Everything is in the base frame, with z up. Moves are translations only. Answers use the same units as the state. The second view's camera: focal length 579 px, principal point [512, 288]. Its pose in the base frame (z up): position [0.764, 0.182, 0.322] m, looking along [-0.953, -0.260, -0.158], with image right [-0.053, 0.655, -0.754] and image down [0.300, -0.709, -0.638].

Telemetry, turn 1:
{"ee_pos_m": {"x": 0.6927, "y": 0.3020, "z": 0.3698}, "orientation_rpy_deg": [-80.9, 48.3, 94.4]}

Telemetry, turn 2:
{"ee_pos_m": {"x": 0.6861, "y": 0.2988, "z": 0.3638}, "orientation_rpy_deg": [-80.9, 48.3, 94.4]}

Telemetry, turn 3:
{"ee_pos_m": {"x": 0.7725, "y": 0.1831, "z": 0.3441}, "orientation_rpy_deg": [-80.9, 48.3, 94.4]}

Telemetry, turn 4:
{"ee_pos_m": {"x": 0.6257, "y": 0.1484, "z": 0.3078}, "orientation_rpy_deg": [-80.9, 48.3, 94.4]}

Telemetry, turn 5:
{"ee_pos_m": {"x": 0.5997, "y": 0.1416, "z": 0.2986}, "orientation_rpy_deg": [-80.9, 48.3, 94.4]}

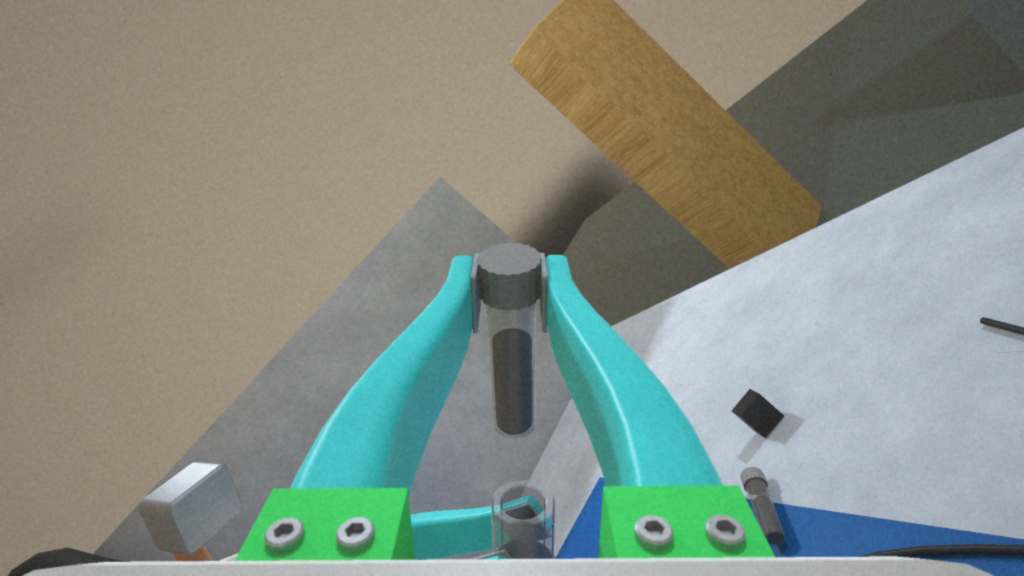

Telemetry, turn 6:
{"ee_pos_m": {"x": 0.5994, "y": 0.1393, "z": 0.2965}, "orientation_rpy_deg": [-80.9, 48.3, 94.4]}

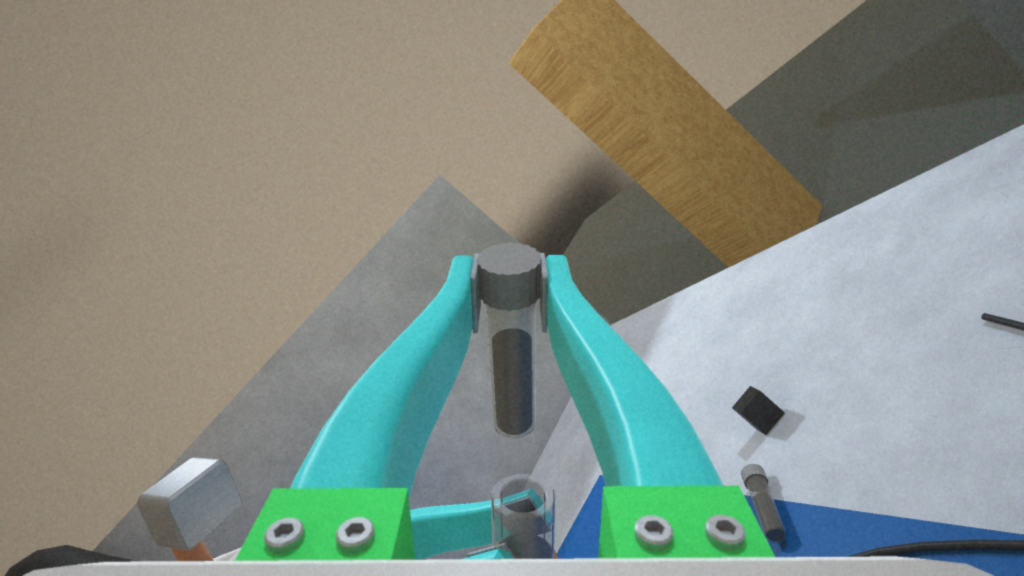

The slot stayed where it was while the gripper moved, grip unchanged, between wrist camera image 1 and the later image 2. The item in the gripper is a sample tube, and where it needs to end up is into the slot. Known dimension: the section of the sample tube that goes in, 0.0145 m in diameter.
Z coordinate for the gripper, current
0.2965 m

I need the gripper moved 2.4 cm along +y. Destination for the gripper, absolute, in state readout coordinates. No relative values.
{"x": 0.5994, "y": 0.1633, "z": 0.2965}

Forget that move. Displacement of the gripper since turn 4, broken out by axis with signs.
{"x": -0.0263, "y": -0.0091, "z": -0.0113}
